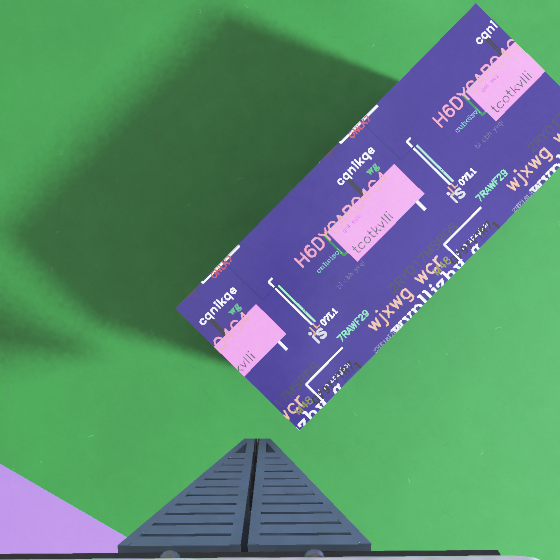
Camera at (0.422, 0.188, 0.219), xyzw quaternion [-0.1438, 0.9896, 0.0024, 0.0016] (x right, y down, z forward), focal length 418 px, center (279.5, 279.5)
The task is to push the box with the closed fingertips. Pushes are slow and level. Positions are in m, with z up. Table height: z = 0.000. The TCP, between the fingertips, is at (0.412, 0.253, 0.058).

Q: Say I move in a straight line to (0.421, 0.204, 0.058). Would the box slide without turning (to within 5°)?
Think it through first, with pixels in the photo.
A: The push goes from (257, 444) to (272, 318).
In the photo, it goes mostly up.
The center of mass is at (368, 228). Projected to the push's height, it's at (381, 220).
The push's line passes left of the center of mass.
Pushing up, left of the center of mass, turns it clockwise.
Answer: No
